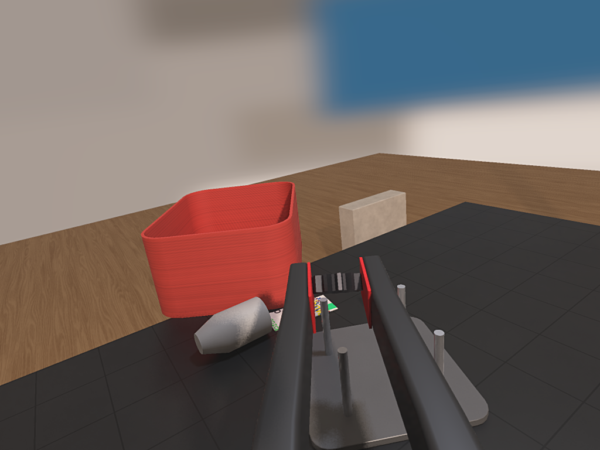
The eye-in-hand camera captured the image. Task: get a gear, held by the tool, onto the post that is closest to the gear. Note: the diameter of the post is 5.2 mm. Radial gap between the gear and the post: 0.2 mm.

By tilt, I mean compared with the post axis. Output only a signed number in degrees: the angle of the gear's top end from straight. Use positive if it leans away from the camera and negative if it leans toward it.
33
